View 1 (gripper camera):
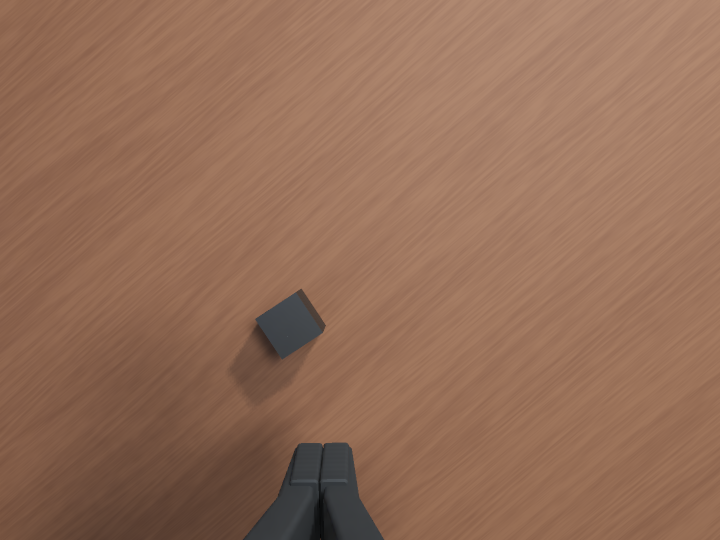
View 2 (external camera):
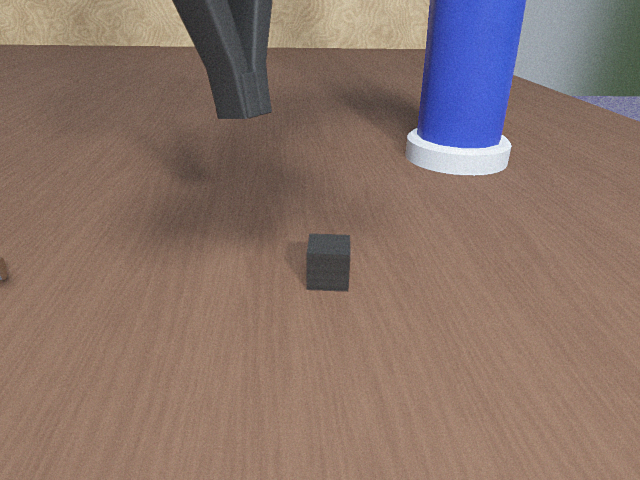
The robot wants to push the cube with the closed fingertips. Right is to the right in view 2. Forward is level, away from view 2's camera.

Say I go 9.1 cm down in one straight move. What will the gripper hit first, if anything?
The table
